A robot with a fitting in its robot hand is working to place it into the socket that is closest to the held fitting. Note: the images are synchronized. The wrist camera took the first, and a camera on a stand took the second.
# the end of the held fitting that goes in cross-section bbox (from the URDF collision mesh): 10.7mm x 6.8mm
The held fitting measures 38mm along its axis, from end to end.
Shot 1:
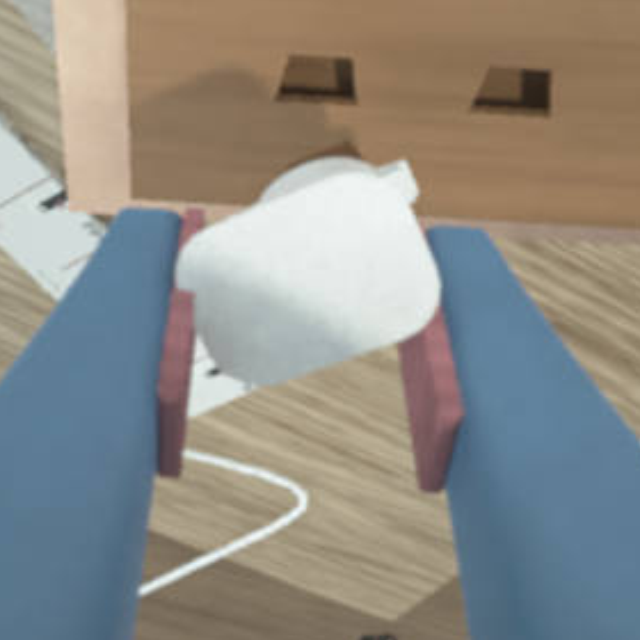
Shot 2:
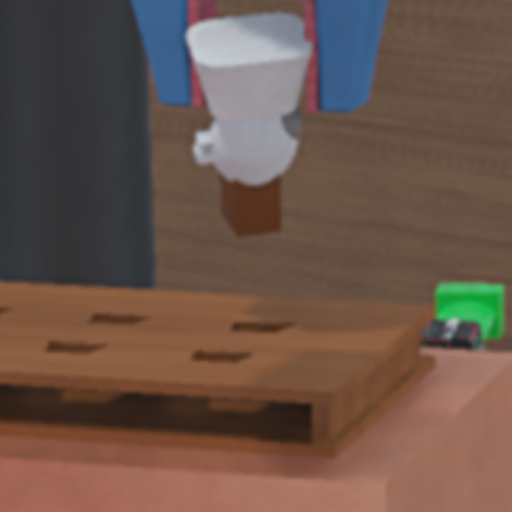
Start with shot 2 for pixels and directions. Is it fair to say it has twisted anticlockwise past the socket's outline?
Yes

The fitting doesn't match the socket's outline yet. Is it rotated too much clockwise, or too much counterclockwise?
It's rotated too much counterclockwise.

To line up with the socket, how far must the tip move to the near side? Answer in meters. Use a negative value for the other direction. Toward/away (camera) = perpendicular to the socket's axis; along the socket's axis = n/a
+0.0034

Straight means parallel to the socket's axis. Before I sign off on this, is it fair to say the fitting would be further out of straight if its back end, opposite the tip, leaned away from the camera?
No

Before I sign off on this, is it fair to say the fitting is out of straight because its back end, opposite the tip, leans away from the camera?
No
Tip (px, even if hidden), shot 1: (330, 176)
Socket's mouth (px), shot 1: (318, 80)
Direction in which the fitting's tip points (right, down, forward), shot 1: [0.14, -0.21, 0.97]
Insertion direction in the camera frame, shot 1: [0.03, -0.57, 0.82]
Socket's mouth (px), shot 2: (259, 326)
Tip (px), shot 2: (255, 224)
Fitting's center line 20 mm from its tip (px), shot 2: (252, 129)
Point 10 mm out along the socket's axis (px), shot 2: (257, 271)
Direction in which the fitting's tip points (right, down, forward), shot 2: [-0.02, 0.75, 0.66]
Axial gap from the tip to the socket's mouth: 0.0178 m
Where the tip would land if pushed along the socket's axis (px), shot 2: (258, 322)
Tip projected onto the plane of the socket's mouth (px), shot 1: (325, 101)

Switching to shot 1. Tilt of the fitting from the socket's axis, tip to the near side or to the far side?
Far side
